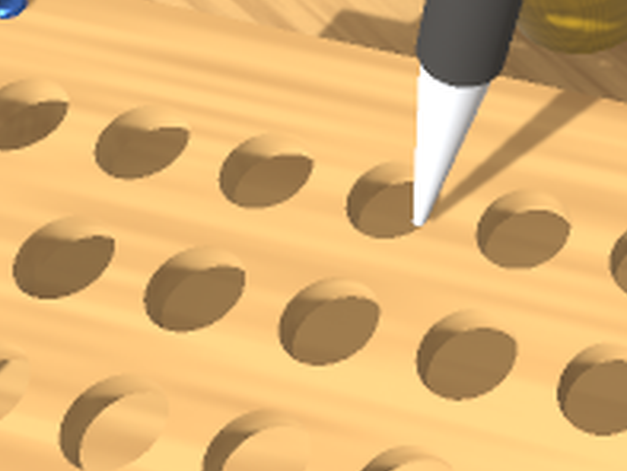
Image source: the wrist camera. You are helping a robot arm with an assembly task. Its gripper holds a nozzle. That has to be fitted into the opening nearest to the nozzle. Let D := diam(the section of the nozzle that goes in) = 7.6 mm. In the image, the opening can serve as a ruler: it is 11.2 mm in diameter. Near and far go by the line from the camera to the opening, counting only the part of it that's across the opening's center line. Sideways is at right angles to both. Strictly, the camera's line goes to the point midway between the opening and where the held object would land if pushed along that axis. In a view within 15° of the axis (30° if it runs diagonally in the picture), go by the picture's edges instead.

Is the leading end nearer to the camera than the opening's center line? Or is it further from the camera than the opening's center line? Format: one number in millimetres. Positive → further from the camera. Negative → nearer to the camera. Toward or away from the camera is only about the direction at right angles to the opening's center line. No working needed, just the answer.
-5

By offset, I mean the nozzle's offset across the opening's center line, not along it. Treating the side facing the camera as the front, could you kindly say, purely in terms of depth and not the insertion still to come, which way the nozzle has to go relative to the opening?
Toward the back

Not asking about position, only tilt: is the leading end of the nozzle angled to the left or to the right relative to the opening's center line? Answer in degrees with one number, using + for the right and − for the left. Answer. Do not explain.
-18

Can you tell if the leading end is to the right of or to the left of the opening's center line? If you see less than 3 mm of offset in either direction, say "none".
none

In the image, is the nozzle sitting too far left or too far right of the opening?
Right

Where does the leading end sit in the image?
[419, 220]

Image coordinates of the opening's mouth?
[393, 198]

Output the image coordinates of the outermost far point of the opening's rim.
[377, 165]

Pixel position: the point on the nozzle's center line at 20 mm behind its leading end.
[442, 127]

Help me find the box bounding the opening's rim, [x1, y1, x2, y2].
[346, 160, 440, 238]

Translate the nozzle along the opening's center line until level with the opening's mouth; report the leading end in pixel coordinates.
[422, 225]
